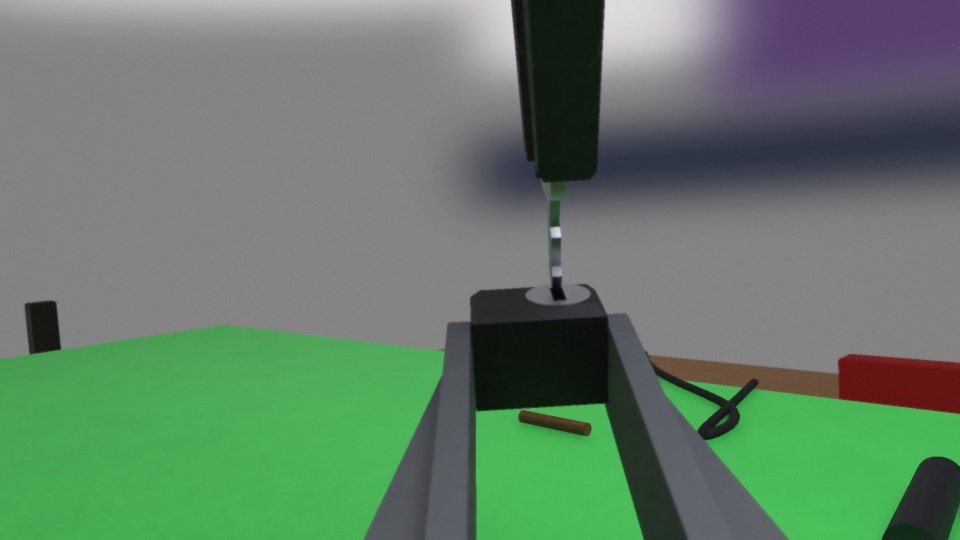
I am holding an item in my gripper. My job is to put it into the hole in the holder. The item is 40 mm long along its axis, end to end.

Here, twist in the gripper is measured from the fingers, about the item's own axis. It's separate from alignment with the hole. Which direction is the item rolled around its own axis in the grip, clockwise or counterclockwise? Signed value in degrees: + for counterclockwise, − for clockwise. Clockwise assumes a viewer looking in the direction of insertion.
0
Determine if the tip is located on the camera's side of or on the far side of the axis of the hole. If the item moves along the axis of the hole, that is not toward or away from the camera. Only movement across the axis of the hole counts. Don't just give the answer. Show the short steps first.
Tip at [556, 286], hole at [558, 294]
Gap along the axis ≈ 0.2 mm
Pushed straight in, it lands at [556, 287]
Its miss has a component of 7.3 px away from the camera
Scale that way ≈ 1.59 px/mm
Offset = 7.3 / 1.59 = 4.6 mm
=> Far side
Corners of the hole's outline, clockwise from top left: [549, 288], [562, 287], [566, 300], [553, 301]
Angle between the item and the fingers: 0 deg
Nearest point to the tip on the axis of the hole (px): [557, 293]
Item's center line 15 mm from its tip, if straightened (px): [554, 216]
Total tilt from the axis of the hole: 1 deg
